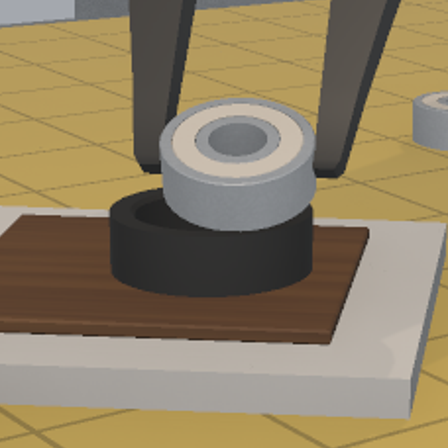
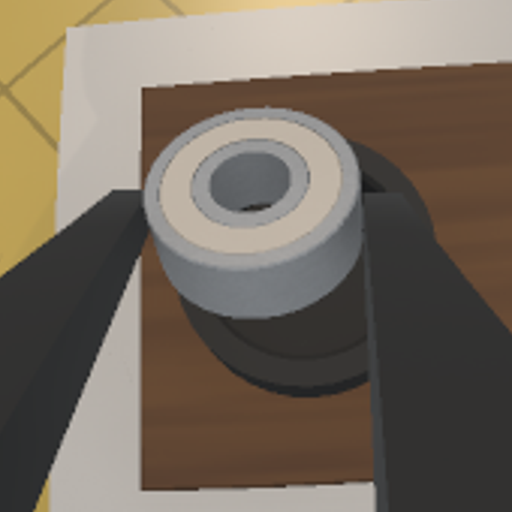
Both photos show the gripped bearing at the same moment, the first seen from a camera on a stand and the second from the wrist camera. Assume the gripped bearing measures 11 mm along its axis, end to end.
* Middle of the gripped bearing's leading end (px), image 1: (240, 185)
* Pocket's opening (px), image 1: (211, 209)
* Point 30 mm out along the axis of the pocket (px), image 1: (210, 63)
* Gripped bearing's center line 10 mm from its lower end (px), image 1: (238, 144)
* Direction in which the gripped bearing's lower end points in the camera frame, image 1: [-0.06, 0.79, 0.60]
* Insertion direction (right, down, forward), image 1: [-0.04, 0.96, 0.27]
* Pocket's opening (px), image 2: (304, 254)
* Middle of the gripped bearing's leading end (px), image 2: (260, 232)
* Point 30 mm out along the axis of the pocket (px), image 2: (290, 184)
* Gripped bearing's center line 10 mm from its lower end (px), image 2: (251, 187)
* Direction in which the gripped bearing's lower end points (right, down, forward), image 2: [0.12, 0.67, 0.73]
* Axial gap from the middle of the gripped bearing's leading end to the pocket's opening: 5.7 mm
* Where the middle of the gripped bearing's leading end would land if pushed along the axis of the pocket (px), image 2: (264, 244)
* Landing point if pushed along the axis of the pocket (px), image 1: (240, 212)
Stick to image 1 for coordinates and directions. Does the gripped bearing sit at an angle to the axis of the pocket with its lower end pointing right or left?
Right
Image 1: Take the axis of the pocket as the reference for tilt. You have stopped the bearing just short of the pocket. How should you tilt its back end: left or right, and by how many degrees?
Right, 2°
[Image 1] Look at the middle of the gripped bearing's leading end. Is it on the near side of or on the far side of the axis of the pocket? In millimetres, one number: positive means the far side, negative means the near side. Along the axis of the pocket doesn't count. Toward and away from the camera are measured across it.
-3.0
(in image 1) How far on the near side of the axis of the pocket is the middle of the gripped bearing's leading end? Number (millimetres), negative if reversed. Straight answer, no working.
3.0
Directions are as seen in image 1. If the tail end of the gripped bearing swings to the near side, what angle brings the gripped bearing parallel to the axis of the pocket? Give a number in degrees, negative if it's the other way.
-21
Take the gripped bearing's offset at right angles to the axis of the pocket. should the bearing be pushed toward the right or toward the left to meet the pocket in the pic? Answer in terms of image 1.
toward the left
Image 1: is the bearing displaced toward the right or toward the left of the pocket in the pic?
toward the right
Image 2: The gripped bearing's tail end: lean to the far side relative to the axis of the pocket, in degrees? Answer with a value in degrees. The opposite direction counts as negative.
21
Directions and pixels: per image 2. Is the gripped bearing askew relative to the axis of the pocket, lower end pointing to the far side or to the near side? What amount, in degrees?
Near side, 21°
